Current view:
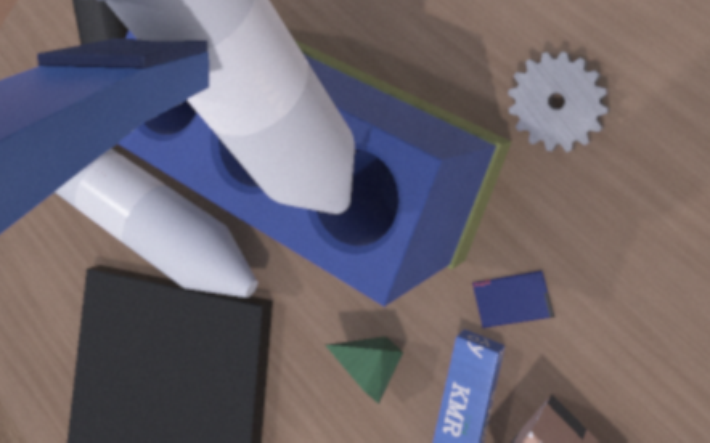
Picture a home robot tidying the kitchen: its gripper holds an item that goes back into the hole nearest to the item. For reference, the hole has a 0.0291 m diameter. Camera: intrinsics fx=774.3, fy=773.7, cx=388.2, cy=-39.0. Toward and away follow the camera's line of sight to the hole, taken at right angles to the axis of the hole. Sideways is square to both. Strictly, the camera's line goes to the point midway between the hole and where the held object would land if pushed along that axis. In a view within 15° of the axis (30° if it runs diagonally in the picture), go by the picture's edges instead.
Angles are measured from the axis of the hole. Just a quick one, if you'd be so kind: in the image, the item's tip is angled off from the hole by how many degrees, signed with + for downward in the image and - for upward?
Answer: +33°

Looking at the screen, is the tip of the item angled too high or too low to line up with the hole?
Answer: Too low

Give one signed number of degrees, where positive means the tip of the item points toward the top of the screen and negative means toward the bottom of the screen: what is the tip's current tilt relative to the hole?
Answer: -33

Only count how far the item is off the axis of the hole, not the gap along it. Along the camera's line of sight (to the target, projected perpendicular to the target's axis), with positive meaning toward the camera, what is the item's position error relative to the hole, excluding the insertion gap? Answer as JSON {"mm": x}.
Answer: {"mm": -1.3}

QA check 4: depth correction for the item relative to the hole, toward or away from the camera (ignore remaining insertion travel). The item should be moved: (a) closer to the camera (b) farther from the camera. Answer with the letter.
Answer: a

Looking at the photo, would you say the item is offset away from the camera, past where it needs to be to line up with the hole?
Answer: Yes
